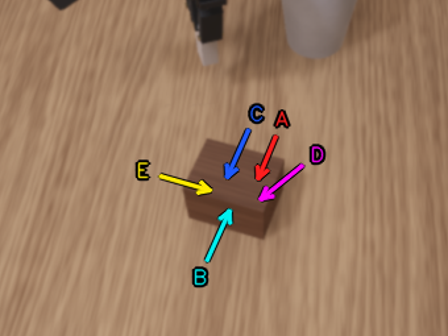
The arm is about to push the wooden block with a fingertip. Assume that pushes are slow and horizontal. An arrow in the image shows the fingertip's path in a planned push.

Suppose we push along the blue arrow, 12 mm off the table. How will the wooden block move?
It slides, and turns counterclockwise by about 20° (seen from above).
